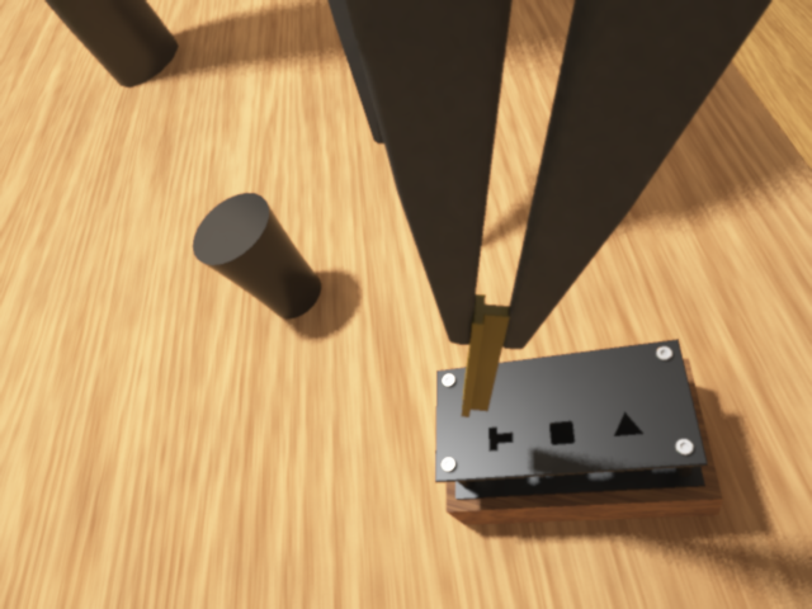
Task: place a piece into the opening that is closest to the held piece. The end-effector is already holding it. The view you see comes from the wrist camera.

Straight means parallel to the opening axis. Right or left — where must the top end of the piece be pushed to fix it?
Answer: It must be pushed to the left.
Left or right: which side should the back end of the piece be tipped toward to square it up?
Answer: Left
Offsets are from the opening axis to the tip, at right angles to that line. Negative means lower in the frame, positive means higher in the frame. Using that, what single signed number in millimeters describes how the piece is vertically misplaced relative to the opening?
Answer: -1.1 mm
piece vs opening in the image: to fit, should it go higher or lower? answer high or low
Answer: high
